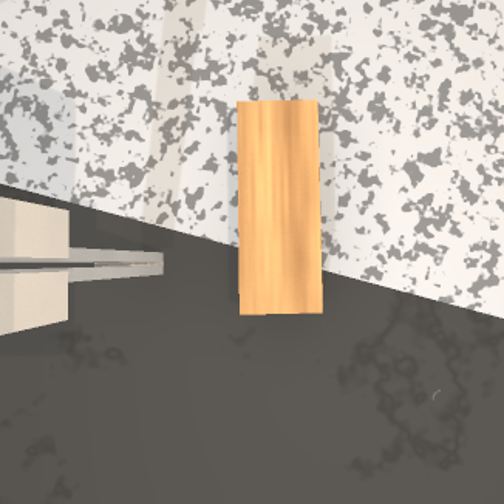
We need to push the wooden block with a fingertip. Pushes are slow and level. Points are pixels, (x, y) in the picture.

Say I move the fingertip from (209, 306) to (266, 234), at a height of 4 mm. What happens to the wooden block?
It slides, and turns counterclockwise by about 15° (seen from above).
